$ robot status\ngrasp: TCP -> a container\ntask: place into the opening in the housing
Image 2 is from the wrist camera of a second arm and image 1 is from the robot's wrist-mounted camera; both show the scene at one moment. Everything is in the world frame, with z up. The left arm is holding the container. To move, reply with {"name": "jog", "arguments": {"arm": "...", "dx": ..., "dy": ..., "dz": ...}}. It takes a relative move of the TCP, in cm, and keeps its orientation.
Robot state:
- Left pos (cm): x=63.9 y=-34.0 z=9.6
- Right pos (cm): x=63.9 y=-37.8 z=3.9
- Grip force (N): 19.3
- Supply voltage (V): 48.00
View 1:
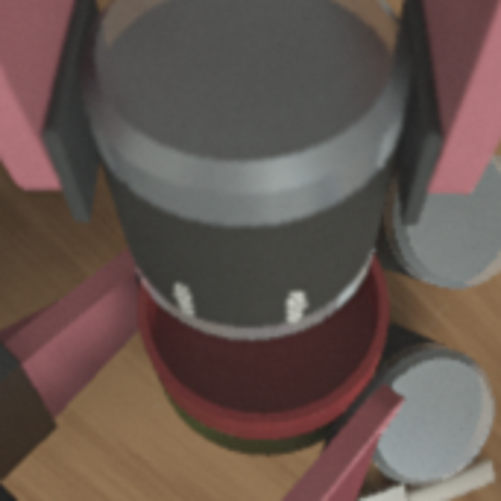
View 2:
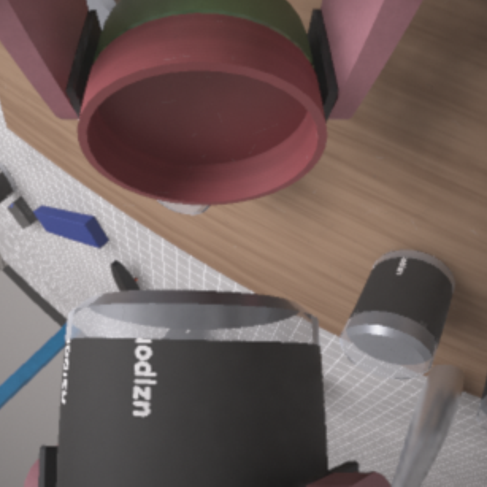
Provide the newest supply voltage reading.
48.00 V
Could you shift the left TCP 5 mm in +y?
{"name": "jog", "arguments": {"arm": "left", "dx": 0.0, "dy": 0.5, "dz": 0.0}}
